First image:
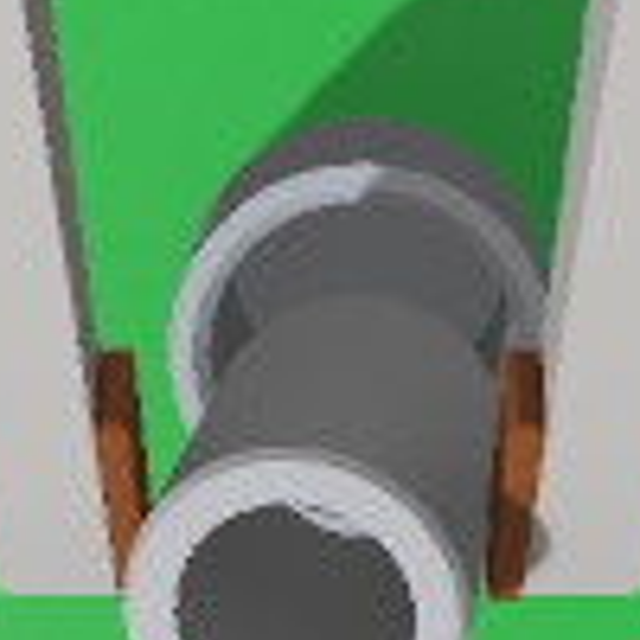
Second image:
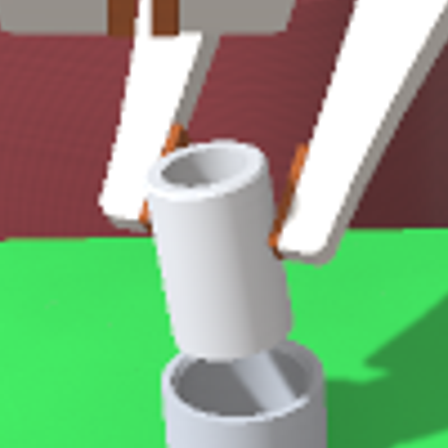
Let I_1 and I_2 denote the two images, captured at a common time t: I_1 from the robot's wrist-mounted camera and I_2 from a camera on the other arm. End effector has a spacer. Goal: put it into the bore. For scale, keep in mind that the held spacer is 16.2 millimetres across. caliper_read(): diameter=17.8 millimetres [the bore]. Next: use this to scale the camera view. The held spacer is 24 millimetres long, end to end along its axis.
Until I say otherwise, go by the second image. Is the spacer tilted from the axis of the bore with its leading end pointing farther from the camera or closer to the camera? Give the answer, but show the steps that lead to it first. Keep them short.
If it were straight, the spacer would be seen about 58° from end-on
It's seen about 61° from end-on
Its tail end leans 61 - 58 = 3° farther from the camera, so its leading end points closer to the camera
So: closer
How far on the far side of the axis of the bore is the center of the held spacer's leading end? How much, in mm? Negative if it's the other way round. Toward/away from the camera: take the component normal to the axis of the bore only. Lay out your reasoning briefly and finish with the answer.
The second image: leading end at (233, 328), bore at (242, 376)
The first image: leading end at (359, 439), bore at (361, 359)
Let g be the gap along the axis, d the offset away from the second image's camera, and s the offset to the right in the second image
s ≈ -0.7 mm
In the second image it looks 6.4 mm out along the axis: 0.84 g + 0.54 d = 6.4
In the first image it looks 4.3 mm out along the axis: 0.31 g - 0.83 d - 0.46 s = 4.3
Solving: g = 8.6 mm, d = -1.6 mm
So: -1.6
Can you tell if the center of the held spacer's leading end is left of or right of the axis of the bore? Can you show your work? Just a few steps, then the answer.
Leading end at (233, 328), bore at (242, 376)
Gap along the axis ≈ 8.7 mm
Pushed straight in, it lands at (238, 383)
Its miss has a component of 4.9 px left
Scale that way ≈ 7.36 px/mm
Offset = 4.9 / 7.36 = 0.7 mm
So: left
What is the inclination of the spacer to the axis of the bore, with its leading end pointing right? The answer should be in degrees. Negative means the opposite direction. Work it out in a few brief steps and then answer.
Leading end at (233, 328)
20 mm back along its center line: (209, 195)
If it were straight, that would be at (223, 196)
The difference has a component of 14.1 px left
At about 7.75 px/mm, that's 14.1 / 7.75 = 1.8 mm
Its tail end leans asin(1.8 / 20) = 5° that way, so its leading end points right
So: 5
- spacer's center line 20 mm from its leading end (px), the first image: (307, 583)
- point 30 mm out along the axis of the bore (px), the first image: (347, 561)
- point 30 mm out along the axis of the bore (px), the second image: (228, 181)
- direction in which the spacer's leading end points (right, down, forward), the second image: [0.18, 0.88, 0.44]
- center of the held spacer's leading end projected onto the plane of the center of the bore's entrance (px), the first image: (363, 388)
